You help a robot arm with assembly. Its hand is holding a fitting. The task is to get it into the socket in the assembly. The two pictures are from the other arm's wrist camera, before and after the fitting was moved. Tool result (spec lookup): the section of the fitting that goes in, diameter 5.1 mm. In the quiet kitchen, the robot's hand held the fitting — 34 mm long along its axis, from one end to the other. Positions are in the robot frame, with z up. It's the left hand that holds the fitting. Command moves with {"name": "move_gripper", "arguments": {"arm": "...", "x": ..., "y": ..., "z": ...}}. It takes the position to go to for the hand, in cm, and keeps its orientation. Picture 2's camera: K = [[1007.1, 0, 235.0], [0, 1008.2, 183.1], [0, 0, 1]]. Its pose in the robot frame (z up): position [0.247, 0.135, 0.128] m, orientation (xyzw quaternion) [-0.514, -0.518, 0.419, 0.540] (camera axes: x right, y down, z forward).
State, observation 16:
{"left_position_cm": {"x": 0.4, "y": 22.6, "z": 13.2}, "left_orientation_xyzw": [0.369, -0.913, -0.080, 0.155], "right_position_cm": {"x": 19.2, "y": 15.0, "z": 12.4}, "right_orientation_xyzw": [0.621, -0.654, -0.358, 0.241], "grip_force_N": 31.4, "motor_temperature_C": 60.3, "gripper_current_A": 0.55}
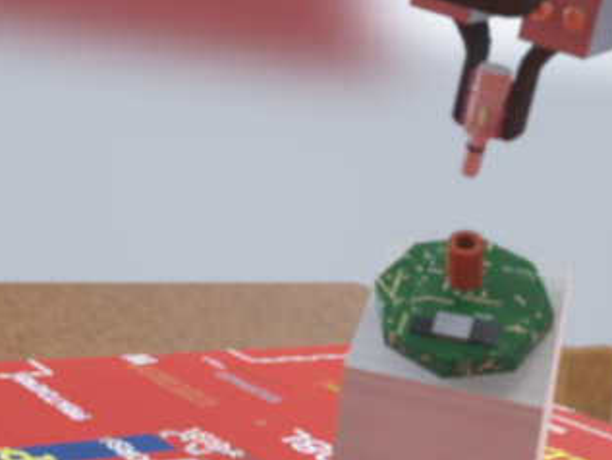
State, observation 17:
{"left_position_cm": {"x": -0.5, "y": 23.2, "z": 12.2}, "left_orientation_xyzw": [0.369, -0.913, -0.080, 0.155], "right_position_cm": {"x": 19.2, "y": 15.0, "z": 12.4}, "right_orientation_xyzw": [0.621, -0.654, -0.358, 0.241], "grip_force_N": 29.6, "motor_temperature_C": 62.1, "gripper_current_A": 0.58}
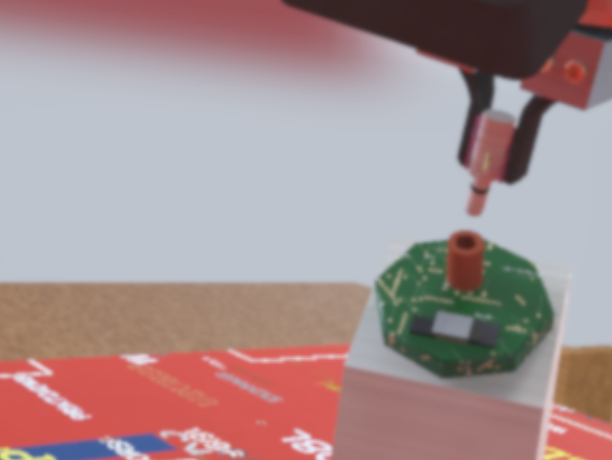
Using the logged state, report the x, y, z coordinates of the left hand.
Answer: {"x": -0.5, "y": 23.2, "z": 12.2}

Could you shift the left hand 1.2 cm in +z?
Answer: {"name": "move_gripper", "arguments": {"arm": "left", "x": -0.5, "y": 23.2, "z": 13.4}}

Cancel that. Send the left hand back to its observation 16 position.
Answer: {"name": "move_gripper", "arguments": {"arm": "left", "x": 0.4, "y": 22.6, "z": 13.2}}
